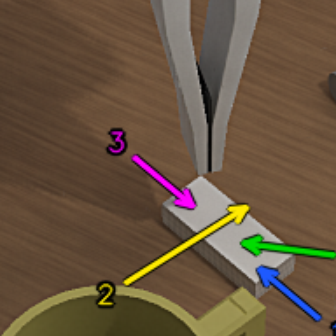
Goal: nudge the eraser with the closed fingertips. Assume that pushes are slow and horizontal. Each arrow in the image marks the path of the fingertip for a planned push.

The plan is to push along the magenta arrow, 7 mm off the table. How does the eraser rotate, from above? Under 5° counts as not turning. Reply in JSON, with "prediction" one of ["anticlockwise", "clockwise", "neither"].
{"prediction": "neither"}
